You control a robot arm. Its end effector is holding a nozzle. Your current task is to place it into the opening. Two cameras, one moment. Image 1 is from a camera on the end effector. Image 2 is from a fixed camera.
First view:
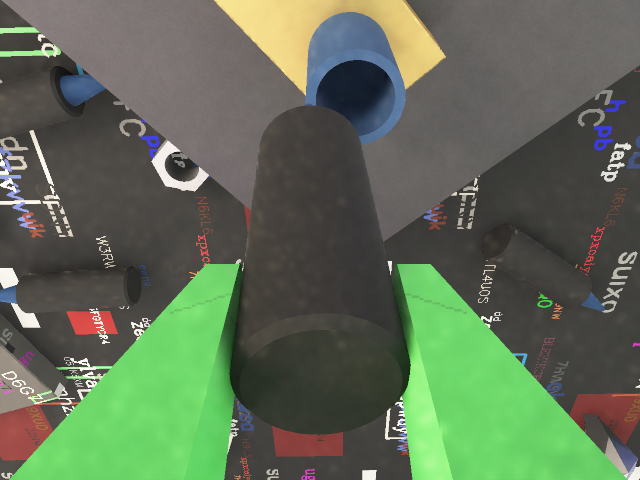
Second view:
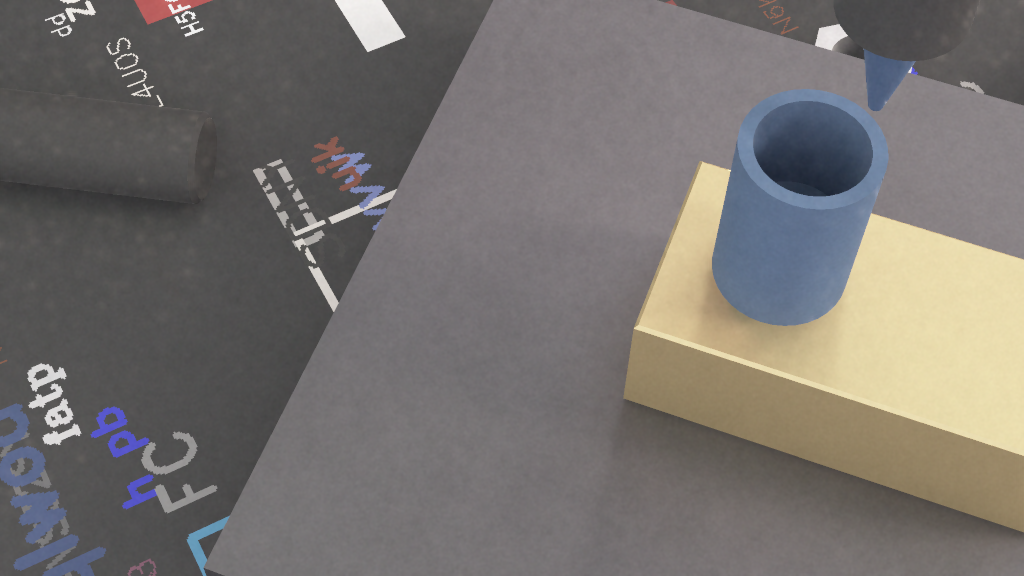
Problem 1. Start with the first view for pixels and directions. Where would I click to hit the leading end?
[308, 108]

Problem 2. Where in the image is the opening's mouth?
[355, 99]

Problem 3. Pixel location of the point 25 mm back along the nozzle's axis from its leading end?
[311, 167]

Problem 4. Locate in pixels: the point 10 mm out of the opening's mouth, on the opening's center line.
[358, 119]

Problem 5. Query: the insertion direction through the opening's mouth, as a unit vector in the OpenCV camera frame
[0.00, -0.58, 0.81]

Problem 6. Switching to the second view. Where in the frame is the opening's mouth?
[812, 147]

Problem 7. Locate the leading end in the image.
[875, 105]

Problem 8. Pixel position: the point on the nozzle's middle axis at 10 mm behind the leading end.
[888, 58]

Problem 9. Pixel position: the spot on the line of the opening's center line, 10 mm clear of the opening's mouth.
[825, 102]

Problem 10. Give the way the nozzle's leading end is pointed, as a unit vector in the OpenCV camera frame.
[0.02, 0.52, 0.85]

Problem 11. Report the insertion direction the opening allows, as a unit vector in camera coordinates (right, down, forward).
[-0.01, 0.53, 0.85]

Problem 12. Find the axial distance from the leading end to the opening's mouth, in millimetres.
3

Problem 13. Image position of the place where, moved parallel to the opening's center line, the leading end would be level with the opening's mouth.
[870, 121]

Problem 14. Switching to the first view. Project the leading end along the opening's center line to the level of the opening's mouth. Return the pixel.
[308, 101]

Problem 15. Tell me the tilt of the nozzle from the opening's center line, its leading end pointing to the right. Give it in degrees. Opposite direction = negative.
-1.9

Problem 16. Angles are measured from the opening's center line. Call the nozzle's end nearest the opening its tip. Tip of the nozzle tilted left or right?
Left
